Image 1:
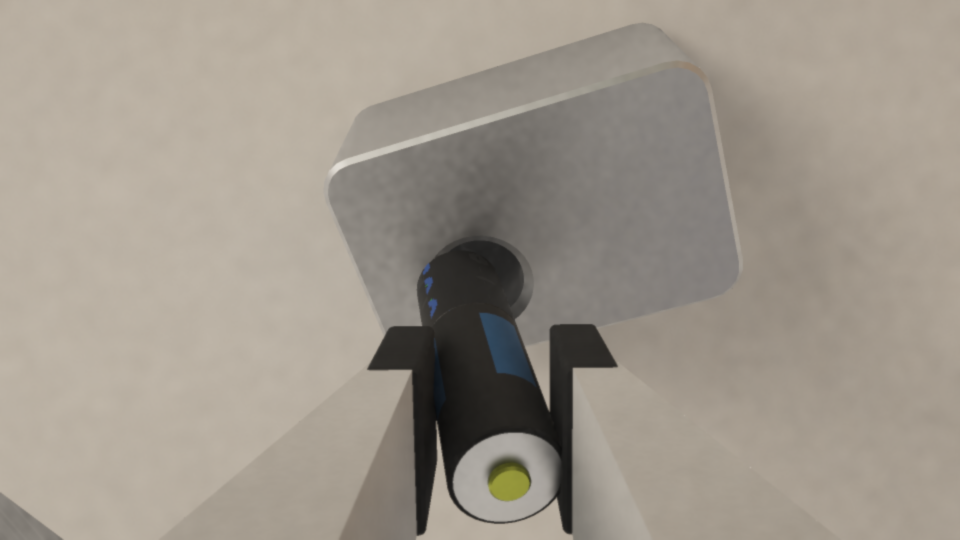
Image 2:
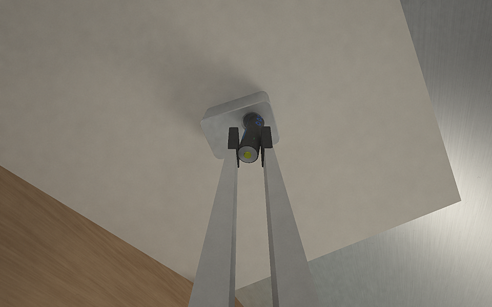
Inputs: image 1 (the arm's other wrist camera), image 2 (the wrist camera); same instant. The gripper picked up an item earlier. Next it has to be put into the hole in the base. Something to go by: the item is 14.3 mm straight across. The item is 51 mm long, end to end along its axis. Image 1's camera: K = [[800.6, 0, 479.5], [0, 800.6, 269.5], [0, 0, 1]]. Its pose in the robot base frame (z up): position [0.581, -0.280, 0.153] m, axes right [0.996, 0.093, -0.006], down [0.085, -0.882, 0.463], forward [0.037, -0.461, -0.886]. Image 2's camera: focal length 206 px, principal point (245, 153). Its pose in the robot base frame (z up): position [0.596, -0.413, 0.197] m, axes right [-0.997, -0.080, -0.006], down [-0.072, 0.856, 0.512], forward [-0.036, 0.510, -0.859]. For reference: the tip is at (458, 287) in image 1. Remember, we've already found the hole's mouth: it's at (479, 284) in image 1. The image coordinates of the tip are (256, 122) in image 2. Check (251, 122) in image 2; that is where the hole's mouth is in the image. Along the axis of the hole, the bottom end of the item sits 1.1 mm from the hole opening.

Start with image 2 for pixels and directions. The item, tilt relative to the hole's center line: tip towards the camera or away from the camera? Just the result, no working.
towards
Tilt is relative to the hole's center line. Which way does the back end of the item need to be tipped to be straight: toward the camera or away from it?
The back end needs to be tipped toward the camera.
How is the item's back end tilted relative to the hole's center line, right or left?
left
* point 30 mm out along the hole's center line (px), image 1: (478, 387)
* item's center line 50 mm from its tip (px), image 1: (508, 478)
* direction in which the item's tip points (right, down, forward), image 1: [-0.14, -0.42, 0.90]
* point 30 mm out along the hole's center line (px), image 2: (252, 137)
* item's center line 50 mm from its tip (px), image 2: (247, 154)
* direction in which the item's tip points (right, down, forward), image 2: [0.15, -0.54, 0.83]
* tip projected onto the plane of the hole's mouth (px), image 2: (256, 122)
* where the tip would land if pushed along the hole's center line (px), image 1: (458, 284)
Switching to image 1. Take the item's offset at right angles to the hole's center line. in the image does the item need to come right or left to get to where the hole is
right
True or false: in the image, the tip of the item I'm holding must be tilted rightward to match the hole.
True
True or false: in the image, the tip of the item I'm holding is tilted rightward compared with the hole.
False
